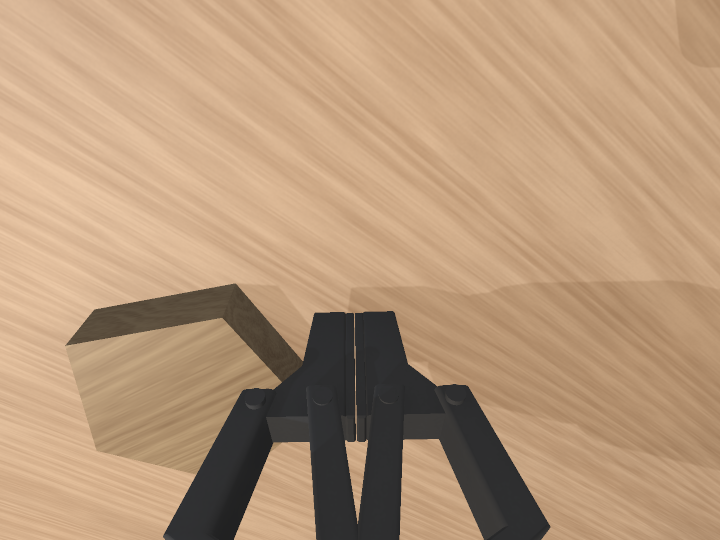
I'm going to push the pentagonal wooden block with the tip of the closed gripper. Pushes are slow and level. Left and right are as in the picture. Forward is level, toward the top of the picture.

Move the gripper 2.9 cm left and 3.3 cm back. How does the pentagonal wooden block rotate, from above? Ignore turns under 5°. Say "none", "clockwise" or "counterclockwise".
clockwise

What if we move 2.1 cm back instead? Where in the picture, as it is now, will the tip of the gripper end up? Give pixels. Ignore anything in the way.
[355, 379]

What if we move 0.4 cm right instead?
[369, 325]

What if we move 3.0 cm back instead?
[355, 399]
